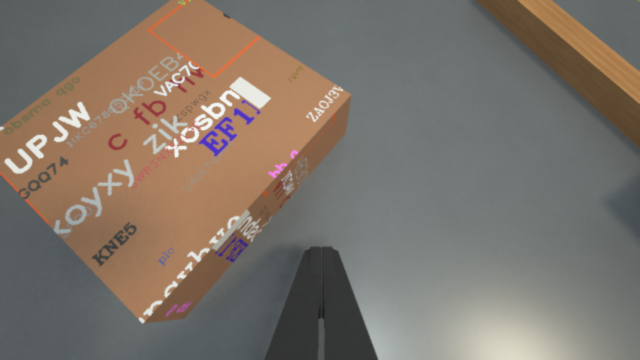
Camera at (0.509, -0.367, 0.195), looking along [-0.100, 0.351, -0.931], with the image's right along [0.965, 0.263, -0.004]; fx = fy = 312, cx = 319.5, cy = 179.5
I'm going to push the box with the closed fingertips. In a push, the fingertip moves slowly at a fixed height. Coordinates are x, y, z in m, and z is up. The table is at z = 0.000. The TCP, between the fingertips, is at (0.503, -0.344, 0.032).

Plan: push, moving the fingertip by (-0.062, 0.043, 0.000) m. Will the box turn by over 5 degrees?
Yes.

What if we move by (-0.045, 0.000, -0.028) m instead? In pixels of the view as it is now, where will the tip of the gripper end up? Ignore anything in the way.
(251, 239)

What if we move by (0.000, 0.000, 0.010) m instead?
(321, 248)

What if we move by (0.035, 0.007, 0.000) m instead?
(391, 257)
